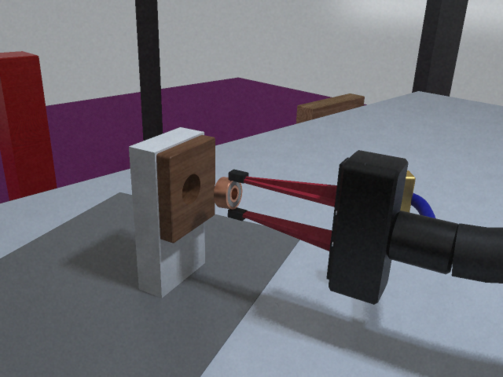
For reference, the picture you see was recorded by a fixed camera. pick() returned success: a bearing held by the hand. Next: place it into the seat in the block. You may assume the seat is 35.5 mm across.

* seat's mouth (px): (191, 189)
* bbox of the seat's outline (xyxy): [182, 174, 200, 204]
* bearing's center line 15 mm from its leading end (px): (233, 193)
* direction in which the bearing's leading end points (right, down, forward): [-0.87, -0.10, 0.47]
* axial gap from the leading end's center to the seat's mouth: 31.8 mm
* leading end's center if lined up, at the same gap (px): (215, 195)
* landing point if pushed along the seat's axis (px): (198, 186)
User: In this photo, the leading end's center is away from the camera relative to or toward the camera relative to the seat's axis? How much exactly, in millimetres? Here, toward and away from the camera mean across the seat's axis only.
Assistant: away, 13.7 mm
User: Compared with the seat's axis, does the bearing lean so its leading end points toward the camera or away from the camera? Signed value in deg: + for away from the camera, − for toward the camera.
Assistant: 3
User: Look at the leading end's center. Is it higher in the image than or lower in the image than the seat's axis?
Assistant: higher
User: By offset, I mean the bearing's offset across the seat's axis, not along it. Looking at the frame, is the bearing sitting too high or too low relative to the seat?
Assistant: Too high
